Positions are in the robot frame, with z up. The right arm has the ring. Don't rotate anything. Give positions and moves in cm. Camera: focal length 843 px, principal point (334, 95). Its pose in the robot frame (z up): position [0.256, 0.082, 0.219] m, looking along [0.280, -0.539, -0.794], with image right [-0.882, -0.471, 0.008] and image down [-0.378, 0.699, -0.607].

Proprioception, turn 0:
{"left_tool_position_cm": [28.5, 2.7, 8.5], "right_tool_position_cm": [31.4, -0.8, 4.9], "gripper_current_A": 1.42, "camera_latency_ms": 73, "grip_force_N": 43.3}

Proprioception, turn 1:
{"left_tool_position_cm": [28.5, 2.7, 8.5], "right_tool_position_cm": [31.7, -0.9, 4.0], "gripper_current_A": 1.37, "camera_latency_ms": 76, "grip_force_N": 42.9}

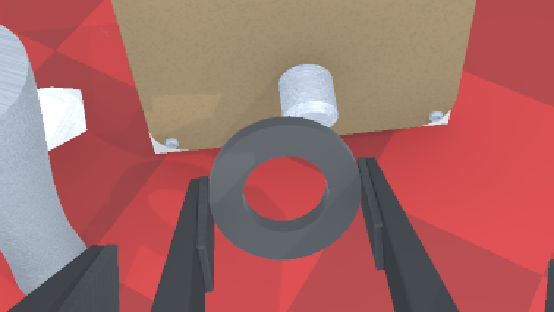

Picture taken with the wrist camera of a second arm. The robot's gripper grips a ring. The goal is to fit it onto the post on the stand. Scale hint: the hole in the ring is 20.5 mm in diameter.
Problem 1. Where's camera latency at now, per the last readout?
76 ms
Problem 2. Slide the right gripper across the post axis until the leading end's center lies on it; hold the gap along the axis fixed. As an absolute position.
[31.0, -1.4, 3.8]
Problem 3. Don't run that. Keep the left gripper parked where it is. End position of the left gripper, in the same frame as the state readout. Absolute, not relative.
[28.5, 2.7, 8.5]
